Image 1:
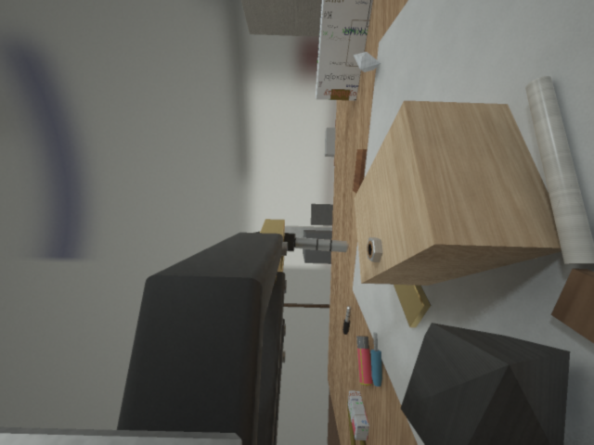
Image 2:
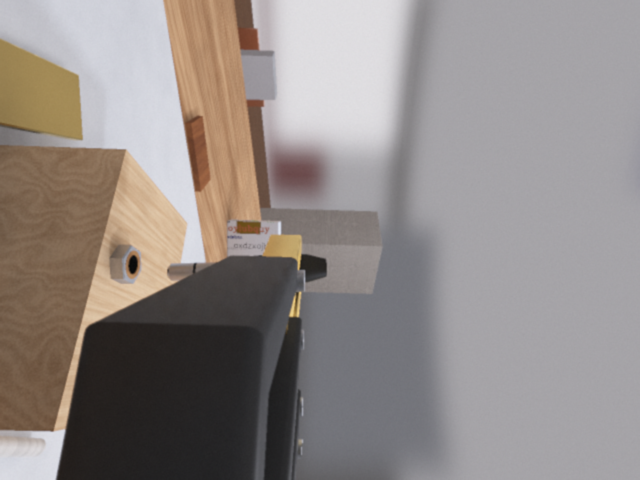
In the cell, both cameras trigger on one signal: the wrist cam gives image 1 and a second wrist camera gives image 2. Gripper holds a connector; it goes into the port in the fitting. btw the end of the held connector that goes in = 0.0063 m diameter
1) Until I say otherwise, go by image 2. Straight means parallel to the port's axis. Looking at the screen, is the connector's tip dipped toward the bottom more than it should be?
Yes
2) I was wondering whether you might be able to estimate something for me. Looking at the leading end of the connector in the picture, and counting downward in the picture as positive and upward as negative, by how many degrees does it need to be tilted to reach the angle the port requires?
-3°
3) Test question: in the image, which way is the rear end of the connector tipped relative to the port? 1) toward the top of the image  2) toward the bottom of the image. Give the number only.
1
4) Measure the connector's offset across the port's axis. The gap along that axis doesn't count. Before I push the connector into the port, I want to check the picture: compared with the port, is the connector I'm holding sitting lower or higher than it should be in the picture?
lower
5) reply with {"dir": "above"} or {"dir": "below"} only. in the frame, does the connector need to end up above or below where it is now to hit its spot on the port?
{"dir": "above"}
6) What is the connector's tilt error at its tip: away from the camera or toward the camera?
The tip is off by 6° toward the camera.
